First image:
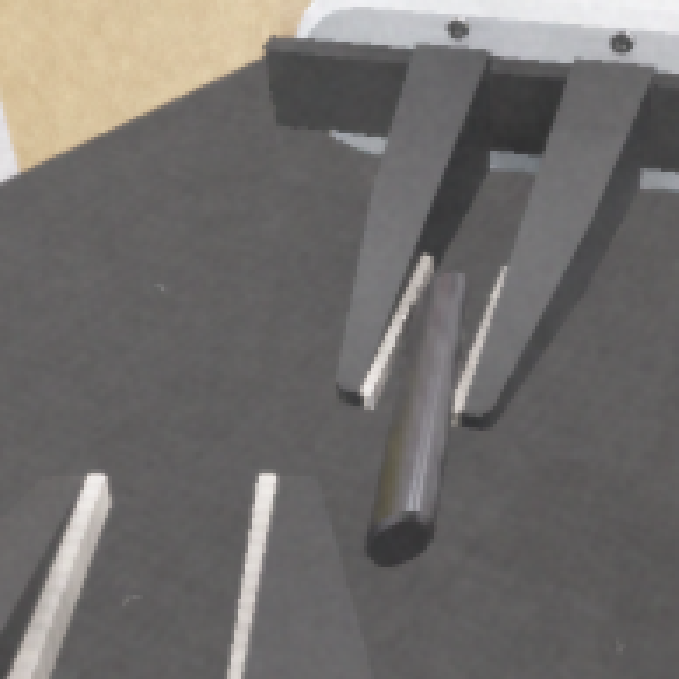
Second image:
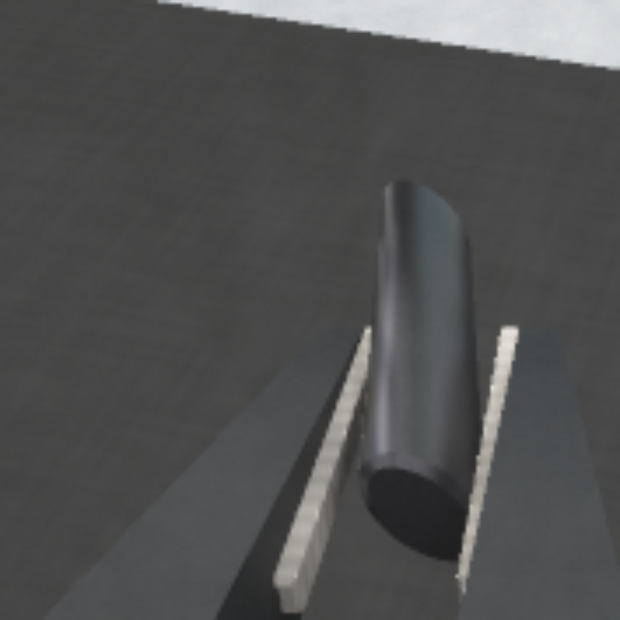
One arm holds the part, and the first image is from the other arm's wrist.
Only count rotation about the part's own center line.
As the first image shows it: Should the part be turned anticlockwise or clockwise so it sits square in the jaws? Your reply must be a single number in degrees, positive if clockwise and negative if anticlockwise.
-29

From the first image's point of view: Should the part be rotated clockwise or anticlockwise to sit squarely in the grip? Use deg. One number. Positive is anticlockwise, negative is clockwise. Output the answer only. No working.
29

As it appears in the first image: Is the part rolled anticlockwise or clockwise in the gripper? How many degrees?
29° clockwise

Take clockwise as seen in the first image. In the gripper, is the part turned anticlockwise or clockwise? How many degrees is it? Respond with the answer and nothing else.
29° clockwise
